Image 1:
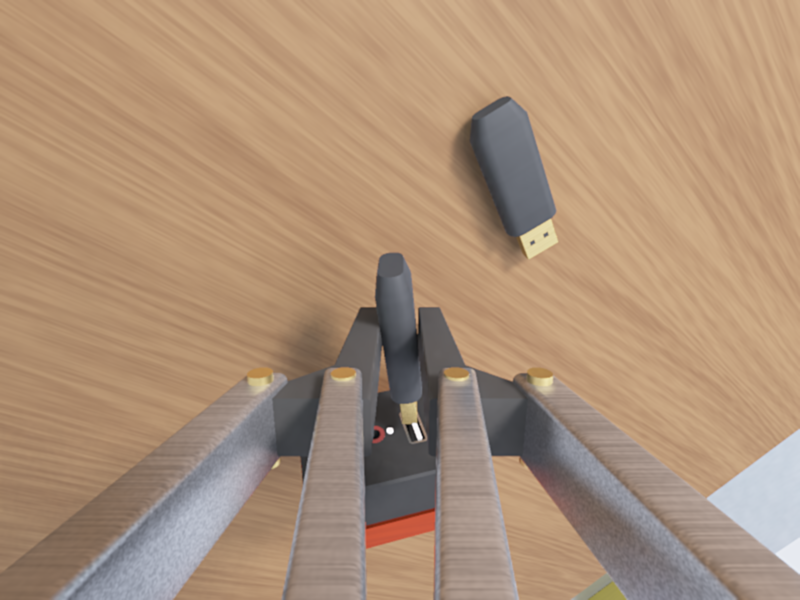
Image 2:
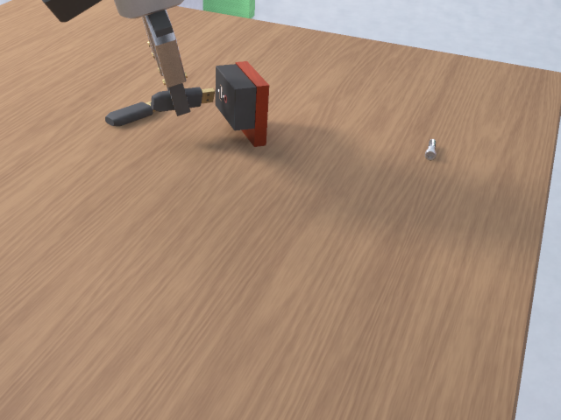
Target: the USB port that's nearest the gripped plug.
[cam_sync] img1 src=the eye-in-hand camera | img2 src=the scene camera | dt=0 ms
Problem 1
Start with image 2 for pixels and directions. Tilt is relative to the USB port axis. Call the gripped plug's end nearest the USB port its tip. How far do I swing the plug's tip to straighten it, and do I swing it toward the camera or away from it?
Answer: 6°, toward the camera
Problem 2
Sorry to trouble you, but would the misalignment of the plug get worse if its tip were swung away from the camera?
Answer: Yes
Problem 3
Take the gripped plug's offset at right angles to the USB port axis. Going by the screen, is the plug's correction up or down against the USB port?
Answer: The correction is up on the screen.
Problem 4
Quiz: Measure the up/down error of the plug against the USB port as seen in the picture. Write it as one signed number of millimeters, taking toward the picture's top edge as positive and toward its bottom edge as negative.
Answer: -1 mm
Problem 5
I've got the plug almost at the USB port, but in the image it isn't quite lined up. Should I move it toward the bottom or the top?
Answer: top
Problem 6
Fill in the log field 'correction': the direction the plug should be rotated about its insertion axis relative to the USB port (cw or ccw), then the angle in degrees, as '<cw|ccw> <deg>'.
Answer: ccw 15
